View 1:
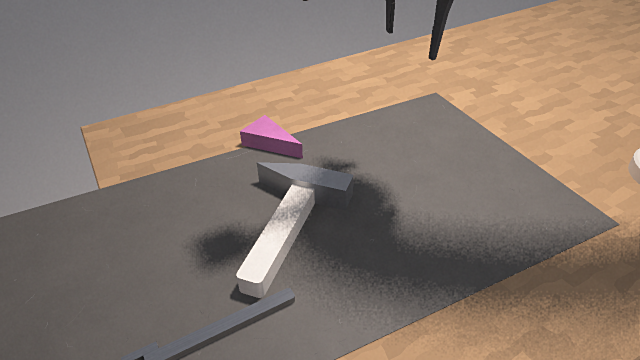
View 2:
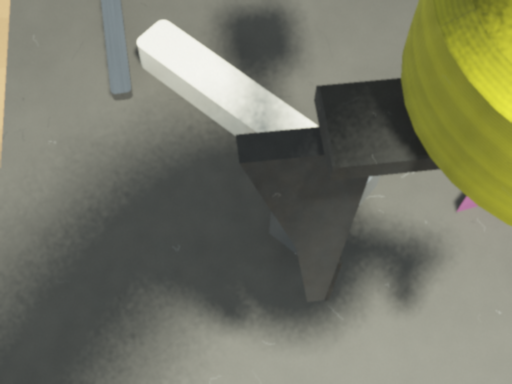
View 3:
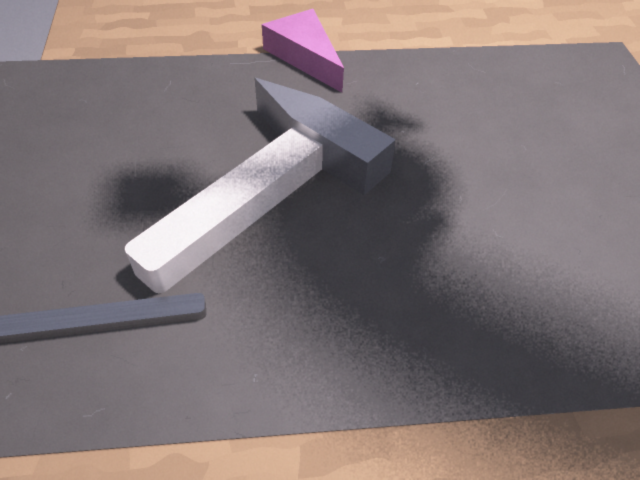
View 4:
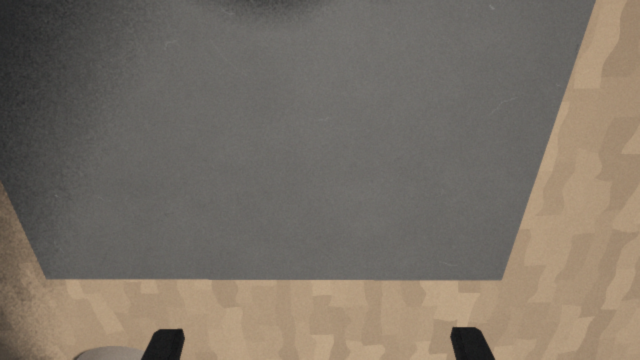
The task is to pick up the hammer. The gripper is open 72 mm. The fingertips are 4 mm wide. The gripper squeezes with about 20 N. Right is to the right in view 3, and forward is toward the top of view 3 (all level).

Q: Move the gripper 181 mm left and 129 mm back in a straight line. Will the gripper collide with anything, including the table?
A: No
